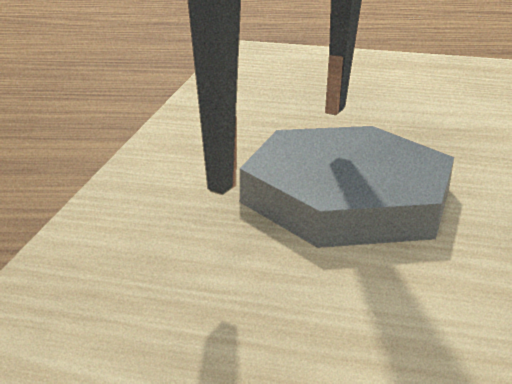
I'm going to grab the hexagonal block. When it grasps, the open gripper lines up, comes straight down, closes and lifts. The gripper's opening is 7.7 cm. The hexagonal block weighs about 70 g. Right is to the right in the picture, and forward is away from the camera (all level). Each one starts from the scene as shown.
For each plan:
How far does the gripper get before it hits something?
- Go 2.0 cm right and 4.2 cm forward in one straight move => All the way
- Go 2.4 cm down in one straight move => About 1.7 cm
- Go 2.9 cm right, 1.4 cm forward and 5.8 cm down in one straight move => About 1.9 cm
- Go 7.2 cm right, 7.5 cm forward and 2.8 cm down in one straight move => About 6.1 cm
